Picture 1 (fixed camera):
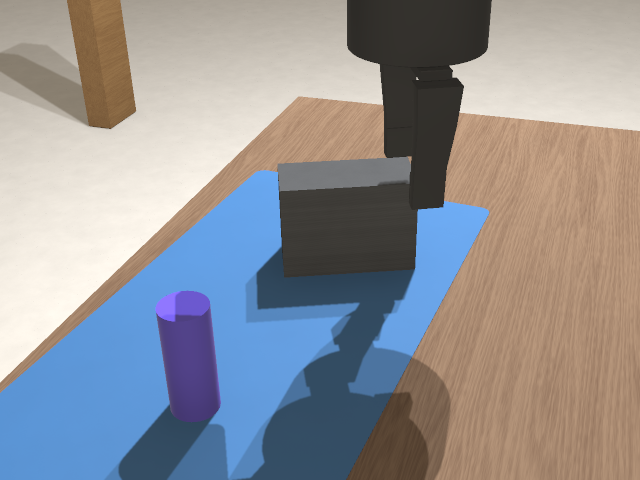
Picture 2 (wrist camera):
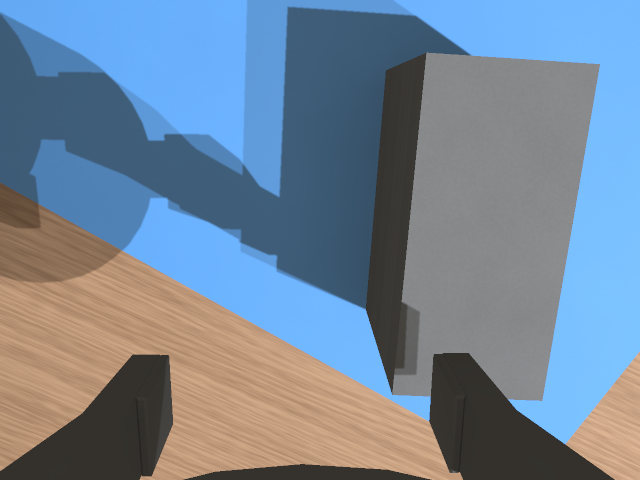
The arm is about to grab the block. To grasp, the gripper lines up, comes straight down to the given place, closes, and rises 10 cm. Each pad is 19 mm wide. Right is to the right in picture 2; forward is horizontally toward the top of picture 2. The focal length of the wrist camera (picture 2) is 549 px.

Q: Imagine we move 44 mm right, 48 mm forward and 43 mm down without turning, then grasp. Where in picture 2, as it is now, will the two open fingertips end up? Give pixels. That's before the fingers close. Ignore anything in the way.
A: (337, 174) and (546, 176)

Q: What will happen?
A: It's held firmly, and lifts cleanly.

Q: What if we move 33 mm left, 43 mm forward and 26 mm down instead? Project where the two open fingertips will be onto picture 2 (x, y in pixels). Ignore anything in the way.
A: (61, 202) and (298, 203)

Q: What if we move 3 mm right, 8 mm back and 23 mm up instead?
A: (164, 477) and (468, 474)

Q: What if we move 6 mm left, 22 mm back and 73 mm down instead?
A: (203, 347) and (371, 346)

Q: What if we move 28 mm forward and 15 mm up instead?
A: (146, 303) and (452, 303)
